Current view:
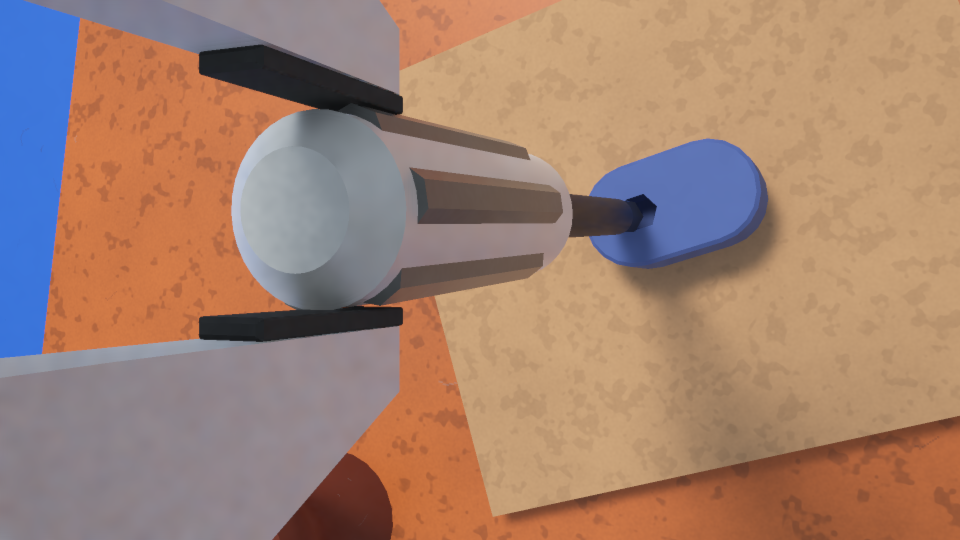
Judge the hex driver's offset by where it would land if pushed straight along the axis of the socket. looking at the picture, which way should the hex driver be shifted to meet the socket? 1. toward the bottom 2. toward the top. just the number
2

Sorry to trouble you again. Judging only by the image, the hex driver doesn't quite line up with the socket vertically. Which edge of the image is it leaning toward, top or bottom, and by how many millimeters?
Bottom, 0.9 mm

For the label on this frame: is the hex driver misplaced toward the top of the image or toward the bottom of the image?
Bottom

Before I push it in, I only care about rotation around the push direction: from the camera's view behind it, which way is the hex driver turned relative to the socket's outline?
Clockwise

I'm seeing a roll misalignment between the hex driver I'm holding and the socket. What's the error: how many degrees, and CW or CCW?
17° CW

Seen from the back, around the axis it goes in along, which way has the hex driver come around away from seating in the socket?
Clockwise

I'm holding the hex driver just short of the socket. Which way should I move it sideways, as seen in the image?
Right.

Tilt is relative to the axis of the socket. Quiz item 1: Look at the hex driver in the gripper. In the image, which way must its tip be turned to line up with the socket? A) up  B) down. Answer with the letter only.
B
